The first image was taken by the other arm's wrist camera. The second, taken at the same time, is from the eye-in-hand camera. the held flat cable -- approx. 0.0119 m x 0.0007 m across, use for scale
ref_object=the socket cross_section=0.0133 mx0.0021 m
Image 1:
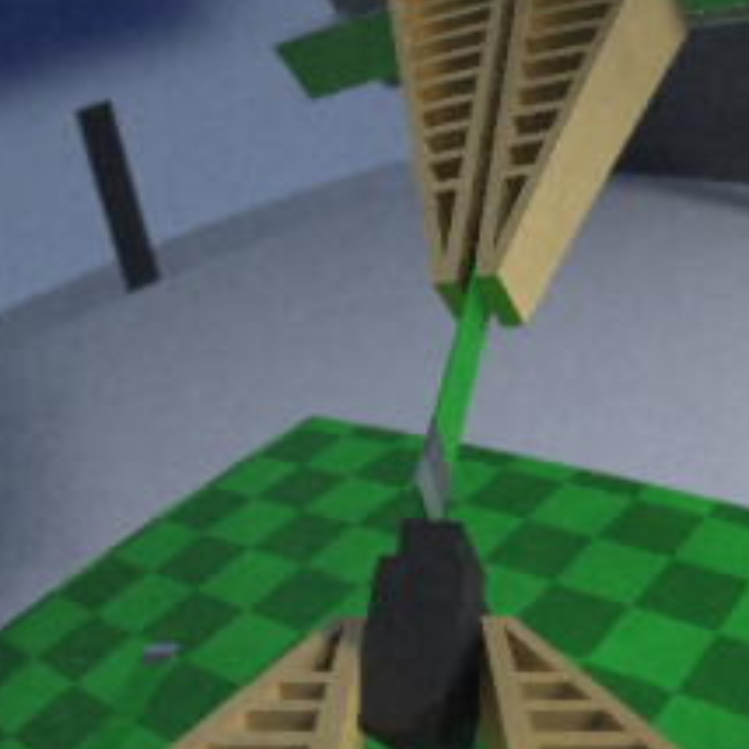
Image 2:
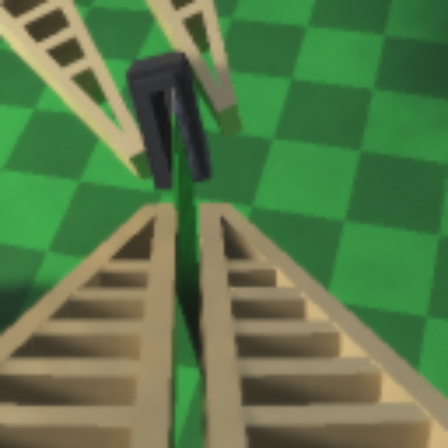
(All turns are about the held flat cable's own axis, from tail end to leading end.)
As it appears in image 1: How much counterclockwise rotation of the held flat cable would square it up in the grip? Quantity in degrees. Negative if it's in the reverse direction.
13
